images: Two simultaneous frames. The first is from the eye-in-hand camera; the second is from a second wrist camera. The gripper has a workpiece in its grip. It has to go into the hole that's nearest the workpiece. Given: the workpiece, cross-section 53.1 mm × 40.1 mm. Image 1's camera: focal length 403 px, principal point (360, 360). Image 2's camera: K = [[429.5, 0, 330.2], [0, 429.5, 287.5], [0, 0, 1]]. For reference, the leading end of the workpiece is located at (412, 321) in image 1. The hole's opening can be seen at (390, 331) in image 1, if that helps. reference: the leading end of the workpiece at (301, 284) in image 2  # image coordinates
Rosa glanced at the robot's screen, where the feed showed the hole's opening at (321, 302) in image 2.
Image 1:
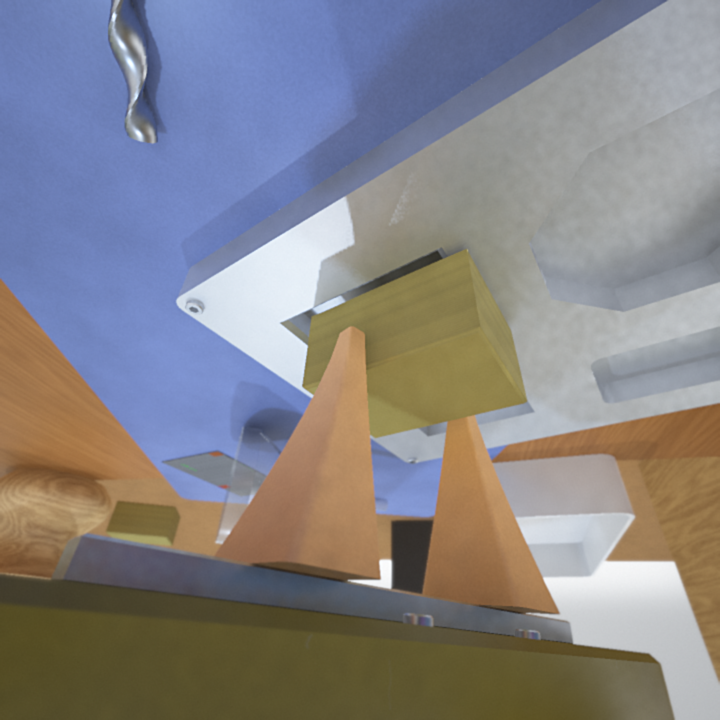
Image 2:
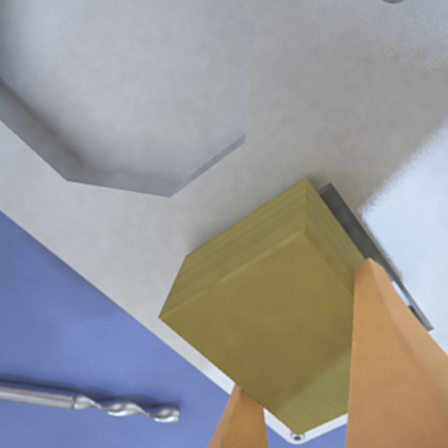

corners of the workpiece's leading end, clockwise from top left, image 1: (315, 315), (464, 250), (507, 327), (376, 370)
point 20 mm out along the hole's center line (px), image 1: (390, 380)
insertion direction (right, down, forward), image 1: [0.04, -0.81, 0.58]
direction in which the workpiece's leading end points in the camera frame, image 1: [0.04, -0.82, 0.57]
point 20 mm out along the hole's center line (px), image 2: (323, 347)
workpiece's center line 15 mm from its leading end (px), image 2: (301, 316)
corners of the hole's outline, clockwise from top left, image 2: (204, 273), (328, 192), (426, 327), (316, 382)
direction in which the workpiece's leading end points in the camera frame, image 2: [-0.04, -0.58, 0.82]
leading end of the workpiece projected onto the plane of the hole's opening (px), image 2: (301, 284)
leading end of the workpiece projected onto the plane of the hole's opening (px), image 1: (412, 320)

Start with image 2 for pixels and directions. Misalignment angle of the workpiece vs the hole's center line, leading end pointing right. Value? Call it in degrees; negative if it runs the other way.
0

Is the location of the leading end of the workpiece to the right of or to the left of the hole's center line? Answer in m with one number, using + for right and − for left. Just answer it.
-0.006

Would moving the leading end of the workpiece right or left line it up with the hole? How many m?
0.006 m right

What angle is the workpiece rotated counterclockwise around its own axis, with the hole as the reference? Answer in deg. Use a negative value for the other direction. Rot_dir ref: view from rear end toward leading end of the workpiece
-1

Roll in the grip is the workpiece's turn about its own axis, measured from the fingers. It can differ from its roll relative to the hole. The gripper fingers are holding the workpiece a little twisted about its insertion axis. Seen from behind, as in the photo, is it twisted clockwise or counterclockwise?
Clockwise

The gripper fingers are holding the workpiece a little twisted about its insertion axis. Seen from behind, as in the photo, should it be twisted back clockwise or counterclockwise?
Counterclockwise

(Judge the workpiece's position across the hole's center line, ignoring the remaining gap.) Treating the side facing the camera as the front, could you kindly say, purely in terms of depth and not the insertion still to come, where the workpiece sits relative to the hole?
In front of it

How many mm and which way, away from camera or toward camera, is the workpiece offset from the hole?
7 mm toward the camera.
